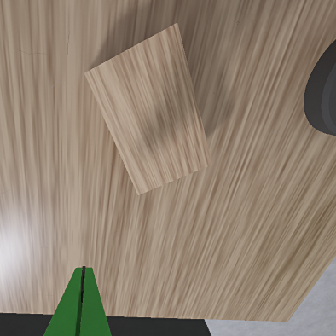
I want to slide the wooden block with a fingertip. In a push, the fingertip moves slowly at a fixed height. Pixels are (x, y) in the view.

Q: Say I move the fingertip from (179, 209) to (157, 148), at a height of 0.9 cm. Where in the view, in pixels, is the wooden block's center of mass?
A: (149, 119)

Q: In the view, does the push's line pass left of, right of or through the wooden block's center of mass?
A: Through it

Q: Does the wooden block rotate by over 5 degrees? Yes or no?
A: No
